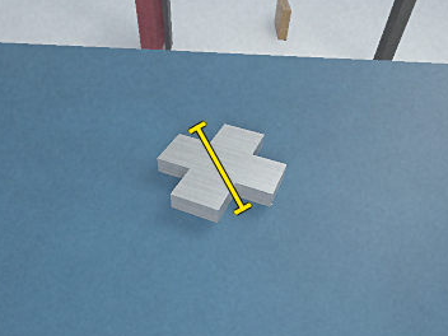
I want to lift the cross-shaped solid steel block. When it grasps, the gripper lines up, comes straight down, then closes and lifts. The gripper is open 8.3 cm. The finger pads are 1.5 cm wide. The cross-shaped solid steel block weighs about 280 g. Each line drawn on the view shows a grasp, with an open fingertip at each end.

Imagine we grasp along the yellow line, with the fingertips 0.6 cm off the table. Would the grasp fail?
No.
